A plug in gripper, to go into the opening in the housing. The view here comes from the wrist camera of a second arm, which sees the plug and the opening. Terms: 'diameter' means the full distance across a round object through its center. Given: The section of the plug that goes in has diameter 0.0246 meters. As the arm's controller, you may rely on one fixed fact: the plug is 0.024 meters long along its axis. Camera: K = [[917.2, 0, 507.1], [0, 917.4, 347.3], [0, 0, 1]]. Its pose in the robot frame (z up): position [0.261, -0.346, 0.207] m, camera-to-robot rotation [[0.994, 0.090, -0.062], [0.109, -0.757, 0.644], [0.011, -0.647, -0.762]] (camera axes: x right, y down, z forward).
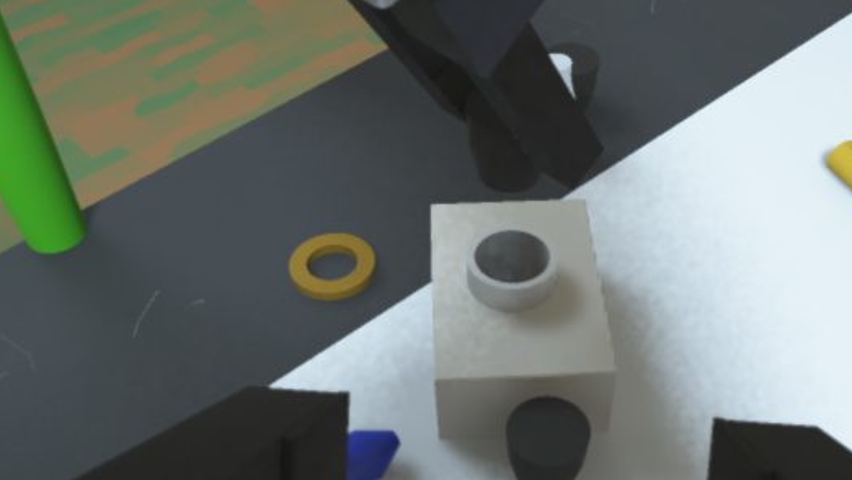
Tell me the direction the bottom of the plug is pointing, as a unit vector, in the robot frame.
[-0.01, 0.01, -1.00]

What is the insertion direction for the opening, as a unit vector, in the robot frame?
[0.00, 0.00, -1.00]

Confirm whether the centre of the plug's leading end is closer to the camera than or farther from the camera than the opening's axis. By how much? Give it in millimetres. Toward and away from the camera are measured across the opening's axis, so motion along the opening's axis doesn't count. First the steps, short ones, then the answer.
Bottom at (509, 171), opening at (512, 256)
Gap along the axis ≈ 35.0 mm
Pushed straight in, it lands at (508, 255)
Its miss has a component of 0.2 px farther from the camera
Scale that way ≈ 2.12 px/mm
Offset = 0.2 / 2.12 = 0.1 mm
Answer: 0.1 mm farther

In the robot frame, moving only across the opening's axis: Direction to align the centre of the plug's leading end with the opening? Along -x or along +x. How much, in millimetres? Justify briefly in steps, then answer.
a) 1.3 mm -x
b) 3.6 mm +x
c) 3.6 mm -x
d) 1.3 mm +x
Move right ≈ 1.3 mm, along [1.00, 0.09, 0.00]
Move farther from the camera ≈ -0.1 mm, along [-0.09, 1.00, 0.00]
x: 1.3 × 1.0 + -0.1 × -0.09 = 1.3 mm
Answer: d

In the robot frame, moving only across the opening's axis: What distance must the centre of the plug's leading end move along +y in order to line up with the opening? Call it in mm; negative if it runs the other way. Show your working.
Move right ≈ 1.3 mm, along [1.00, 0.09, 0.00]
Move farther from the camera ≈ -0.1 mm, along [-0.09, 1.00, 0.00]
y: 1.3 × 0.09 + -0.1 × 1.0 = 0.0 mm
Answer: 0.0

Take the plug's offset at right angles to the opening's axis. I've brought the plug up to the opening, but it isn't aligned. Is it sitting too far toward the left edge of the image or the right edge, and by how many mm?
The left edge, 1.3 mm

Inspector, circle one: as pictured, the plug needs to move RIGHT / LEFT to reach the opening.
Right
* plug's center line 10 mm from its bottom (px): (510, 144)
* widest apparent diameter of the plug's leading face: 64 px
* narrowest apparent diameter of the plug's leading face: 41 px
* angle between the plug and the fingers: 32°
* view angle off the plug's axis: 51°
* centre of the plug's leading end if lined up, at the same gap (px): (513, 171)
